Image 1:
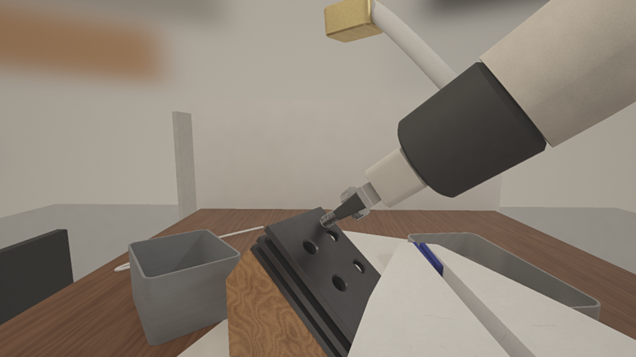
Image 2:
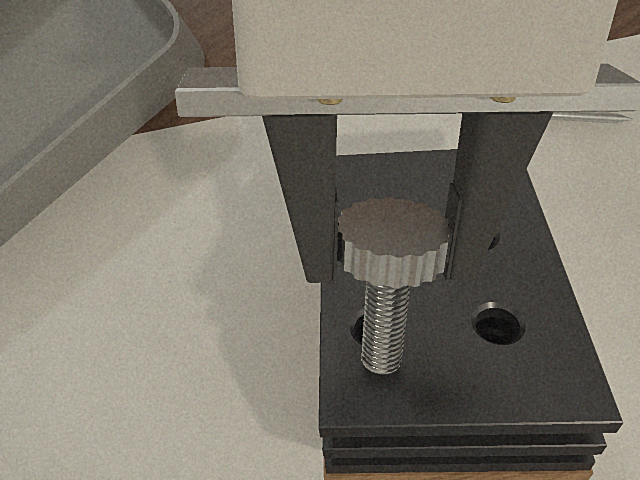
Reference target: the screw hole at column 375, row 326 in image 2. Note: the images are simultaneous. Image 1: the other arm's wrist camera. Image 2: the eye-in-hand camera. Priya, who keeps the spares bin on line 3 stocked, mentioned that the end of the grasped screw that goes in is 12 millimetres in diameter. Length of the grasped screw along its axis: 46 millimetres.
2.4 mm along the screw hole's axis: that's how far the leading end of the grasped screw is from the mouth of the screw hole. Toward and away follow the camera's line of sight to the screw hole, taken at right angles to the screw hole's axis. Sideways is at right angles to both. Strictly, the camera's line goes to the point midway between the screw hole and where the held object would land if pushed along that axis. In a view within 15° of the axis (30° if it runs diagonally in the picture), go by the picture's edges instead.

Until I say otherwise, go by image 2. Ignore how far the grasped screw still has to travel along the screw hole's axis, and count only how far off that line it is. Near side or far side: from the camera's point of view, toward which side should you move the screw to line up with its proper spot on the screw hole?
Far side

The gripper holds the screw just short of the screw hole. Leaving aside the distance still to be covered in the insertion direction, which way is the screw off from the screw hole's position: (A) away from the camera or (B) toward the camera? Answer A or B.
B

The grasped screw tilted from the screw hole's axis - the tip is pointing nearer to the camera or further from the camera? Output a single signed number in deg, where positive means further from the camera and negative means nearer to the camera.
-14

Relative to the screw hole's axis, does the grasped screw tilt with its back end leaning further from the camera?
yes

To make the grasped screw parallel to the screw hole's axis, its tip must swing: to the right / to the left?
right
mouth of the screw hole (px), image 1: (332, 234)
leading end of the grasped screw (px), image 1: (324, 222)
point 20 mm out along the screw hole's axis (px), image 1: (345, 221)
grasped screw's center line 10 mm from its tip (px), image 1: (331, 218)
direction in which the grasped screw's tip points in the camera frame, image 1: [-0.64, 0.50, 0.58]
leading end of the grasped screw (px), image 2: (381, 360)
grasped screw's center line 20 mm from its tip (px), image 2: (386, 307)
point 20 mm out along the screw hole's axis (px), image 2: (375, 286)
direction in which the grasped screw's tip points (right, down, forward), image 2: [0.00, 0.84, 0.54]
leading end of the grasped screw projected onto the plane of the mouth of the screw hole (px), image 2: (381, 364)
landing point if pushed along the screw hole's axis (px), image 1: (323, 224)

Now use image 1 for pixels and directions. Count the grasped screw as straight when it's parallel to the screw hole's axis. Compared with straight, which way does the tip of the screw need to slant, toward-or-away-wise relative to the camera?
Toward the camera

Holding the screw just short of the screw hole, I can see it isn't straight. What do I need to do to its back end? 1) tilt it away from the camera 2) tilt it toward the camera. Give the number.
1
